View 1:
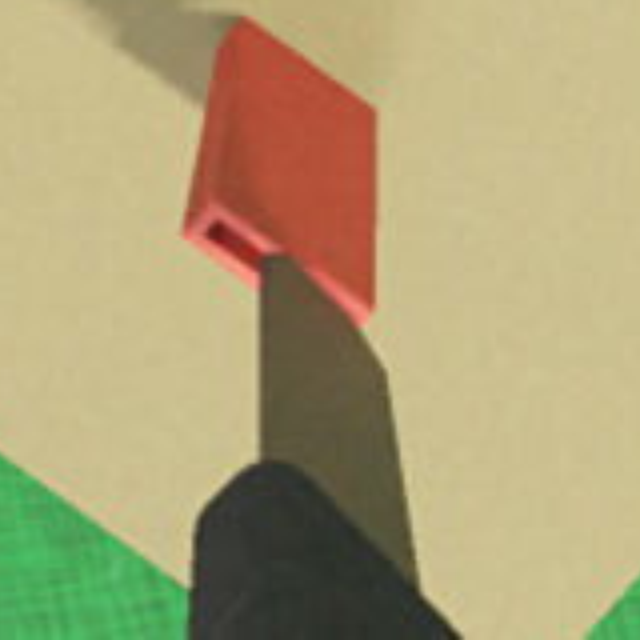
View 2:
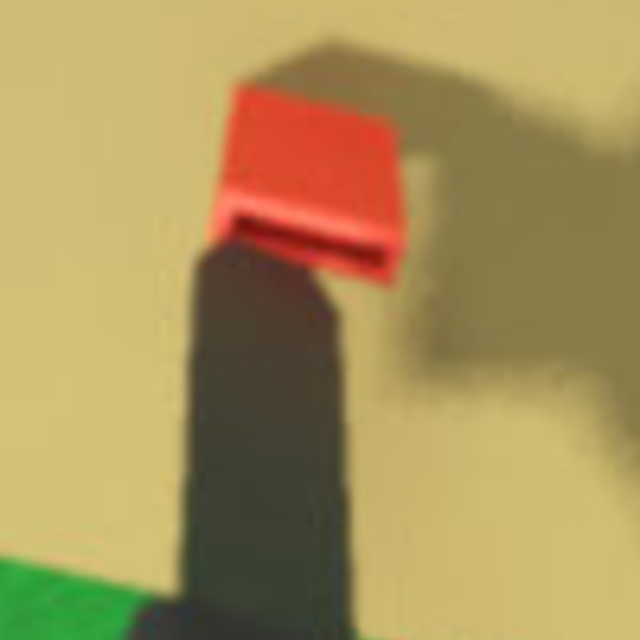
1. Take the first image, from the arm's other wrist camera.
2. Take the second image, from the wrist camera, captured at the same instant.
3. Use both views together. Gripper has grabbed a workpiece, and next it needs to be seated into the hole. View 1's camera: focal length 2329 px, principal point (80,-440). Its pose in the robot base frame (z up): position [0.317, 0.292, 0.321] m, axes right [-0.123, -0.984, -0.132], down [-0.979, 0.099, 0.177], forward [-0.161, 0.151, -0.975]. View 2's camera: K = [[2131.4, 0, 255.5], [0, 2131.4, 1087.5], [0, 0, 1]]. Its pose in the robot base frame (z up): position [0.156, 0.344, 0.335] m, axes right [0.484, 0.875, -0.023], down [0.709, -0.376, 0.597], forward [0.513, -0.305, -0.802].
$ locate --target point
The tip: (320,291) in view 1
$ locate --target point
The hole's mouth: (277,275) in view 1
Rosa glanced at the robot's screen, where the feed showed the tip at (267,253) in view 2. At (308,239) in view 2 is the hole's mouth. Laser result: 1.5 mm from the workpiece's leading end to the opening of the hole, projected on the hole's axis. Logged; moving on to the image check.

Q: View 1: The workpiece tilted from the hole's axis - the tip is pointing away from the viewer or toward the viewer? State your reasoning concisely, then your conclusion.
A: If it were straight, the workpiece would be seen about 28° from end-on
It's seen about 17° from end-on
Its tail end leans 28 - 17 = 11° toward the viewer, so its tip points away from the viewer
Answer: away
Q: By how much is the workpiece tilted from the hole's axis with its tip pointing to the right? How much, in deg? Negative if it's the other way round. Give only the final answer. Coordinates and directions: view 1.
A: -2
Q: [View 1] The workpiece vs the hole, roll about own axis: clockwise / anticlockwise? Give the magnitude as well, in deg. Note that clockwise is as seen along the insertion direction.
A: clockwise, 9 degrees
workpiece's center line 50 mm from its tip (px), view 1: (337,493)
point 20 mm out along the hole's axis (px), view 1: (266,381)
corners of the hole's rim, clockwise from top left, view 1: (216,217), (352,315), (337,333), (202,235)
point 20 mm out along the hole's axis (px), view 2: (307,297)
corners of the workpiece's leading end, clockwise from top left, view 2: (225,232), (311,266), (308,273), (222,239)
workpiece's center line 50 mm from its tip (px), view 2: (267,529)
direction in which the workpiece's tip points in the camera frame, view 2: [0.00, -0.74, 0.67]
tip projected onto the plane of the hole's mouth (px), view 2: (267,249)
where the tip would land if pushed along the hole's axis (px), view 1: (320,283)
